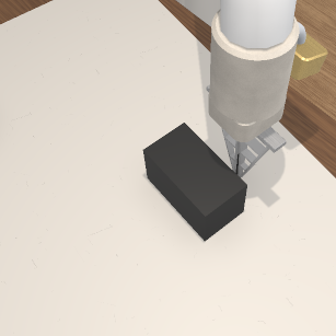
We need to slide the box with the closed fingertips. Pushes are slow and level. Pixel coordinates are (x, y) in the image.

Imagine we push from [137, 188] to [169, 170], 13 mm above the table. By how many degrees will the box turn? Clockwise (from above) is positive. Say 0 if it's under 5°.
17
